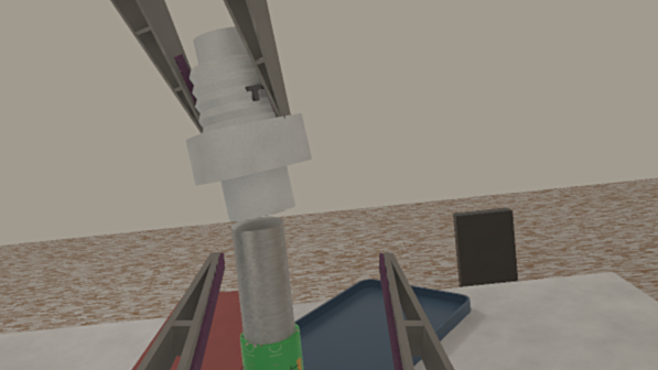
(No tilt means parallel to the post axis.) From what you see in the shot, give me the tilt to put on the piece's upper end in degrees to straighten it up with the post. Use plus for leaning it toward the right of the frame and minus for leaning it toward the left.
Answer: 6°
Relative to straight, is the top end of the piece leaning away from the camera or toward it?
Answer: It leans 8 degrees away from the camera.
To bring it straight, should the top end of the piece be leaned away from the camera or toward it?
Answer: Lean it 8 degrees toward the camera.
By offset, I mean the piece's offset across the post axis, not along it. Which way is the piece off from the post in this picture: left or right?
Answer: right
